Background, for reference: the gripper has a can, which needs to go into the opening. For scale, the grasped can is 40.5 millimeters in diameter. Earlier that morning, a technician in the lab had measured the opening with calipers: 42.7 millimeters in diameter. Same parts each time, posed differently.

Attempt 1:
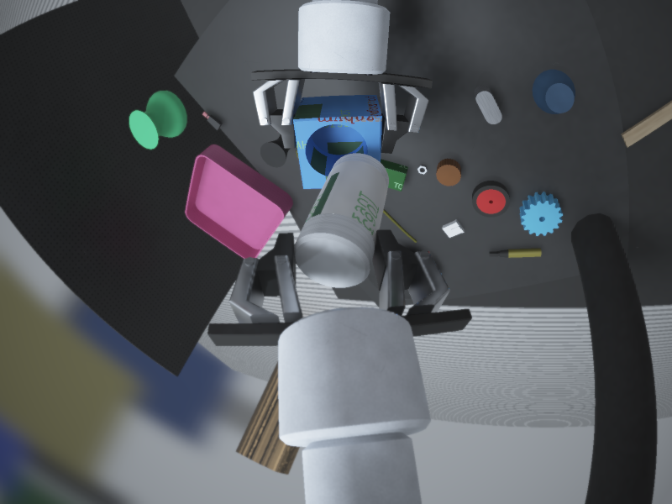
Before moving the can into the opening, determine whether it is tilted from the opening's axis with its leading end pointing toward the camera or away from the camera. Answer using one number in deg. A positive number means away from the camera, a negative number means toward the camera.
1

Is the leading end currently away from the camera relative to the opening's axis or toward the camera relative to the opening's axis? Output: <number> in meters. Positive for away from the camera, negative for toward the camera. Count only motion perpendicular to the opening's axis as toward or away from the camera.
0.016
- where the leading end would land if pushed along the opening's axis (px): (360, 171)
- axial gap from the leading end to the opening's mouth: 0.007 m

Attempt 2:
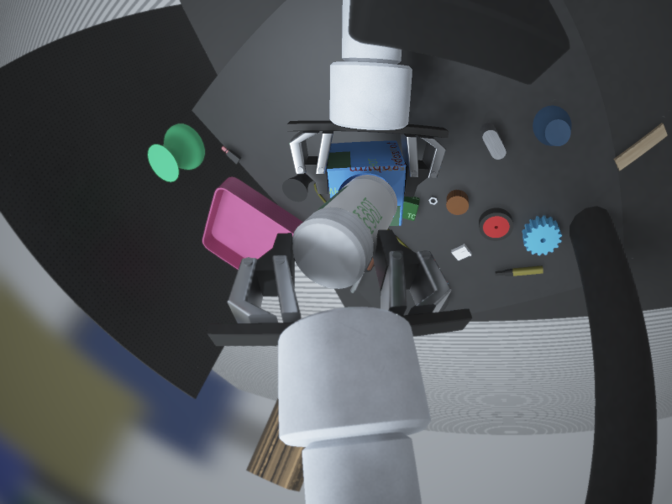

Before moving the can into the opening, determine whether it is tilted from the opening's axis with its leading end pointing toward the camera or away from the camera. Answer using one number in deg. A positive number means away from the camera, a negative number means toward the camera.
17

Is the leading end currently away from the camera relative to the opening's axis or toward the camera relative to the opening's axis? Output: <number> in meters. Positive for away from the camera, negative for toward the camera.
-0.005
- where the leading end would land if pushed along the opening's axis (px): (369, 190)
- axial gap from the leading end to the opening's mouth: 0.013 m

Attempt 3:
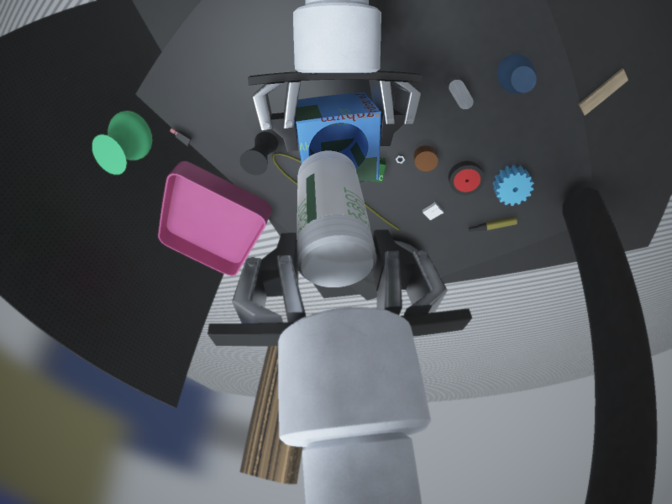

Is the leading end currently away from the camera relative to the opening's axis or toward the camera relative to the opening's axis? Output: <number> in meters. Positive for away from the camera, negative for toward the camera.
0.010
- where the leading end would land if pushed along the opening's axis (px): (324, 166)
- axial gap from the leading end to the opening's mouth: 0.010 m

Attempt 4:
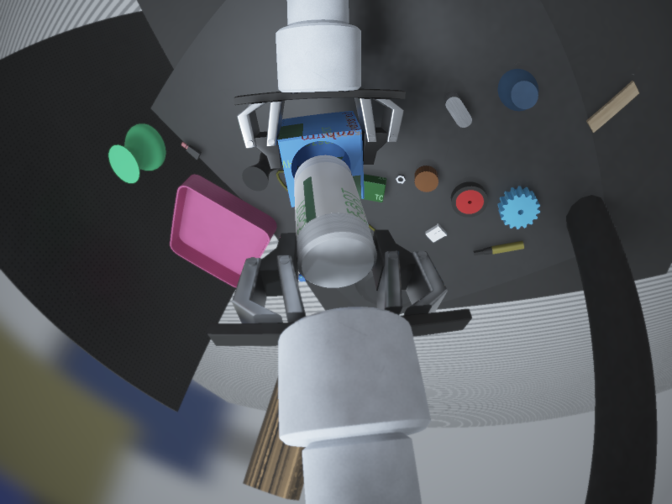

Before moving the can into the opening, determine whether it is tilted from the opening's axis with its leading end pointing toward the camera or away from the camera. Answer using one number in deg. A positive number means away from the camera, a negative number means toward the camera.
-1

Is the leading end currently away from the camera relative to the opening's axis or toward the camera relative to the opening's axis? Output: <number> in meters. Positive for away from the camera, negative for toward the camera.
0.005
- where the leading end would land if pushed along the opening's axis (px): (322, 174)
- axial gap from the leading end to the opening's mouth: 0.008 m

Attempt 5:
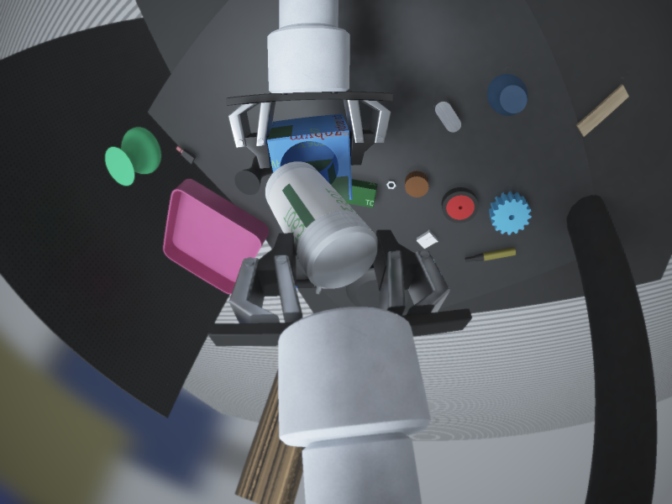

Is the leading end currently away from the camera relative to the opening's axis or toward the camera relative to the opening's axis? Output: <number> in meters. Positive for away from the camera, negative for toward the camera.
0.008
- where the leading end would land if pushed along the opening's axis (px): (293, 177)
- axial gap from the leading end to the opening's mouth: 0.015 m

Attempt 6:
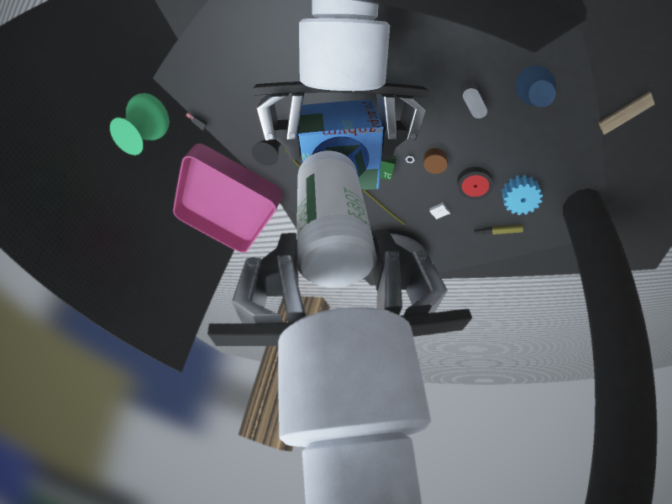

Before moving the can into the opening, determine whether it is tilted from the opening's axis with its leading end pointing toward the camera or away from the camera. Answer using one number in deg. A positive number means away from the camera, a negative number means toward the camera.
5

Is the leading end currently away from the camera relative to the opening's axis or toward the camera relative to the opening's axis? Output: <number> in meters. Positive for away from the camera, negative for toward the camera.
0.001
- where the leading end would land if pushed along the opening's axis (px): (326, 164)
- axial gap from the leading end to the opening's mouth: 0.012 m

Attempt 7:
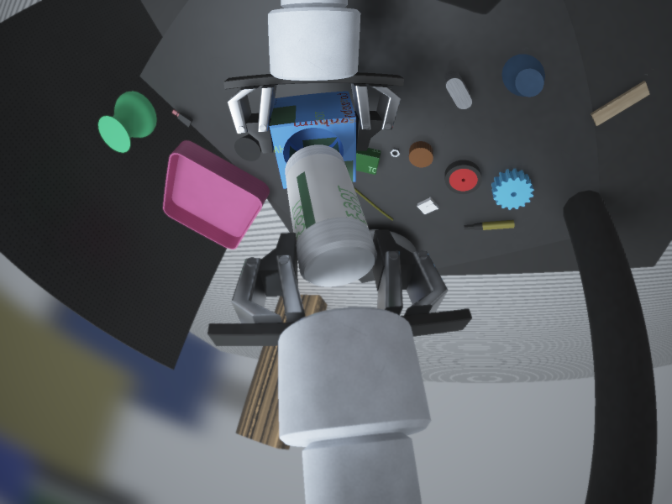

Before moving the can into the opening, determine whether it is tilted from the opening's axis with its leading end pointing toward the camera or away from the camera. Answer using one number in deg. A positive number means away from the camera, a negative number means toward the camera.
0

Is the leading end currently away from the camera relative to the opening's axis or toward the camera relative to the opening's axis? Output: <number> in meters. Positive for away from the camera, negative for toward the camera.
0.003
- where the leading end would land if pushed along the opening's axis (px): (314, 156)
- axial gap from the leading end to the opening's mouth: 0.013 m

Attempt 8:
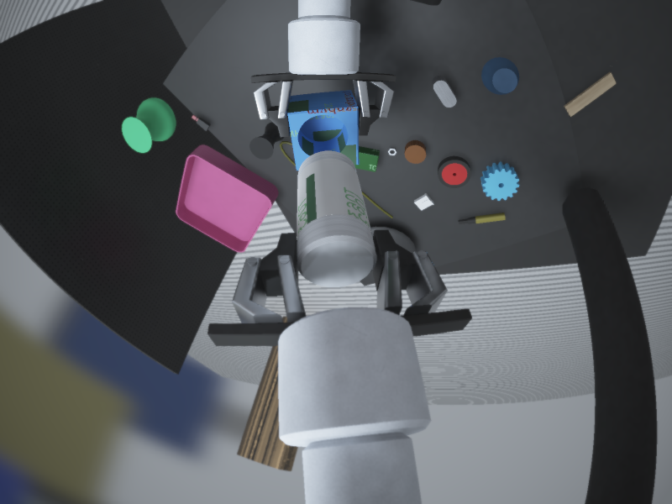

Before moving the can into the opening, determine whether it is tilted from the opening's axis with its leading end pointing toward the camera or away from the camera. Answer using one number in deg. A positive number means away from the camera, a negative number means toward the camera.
0

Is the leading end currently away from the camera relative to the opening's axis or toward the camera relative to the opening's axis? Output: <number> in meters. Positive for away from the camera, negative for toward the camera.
0.000
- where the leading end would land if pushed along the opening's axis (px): (323, 137)
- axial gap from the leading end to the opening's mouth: 0.057 m
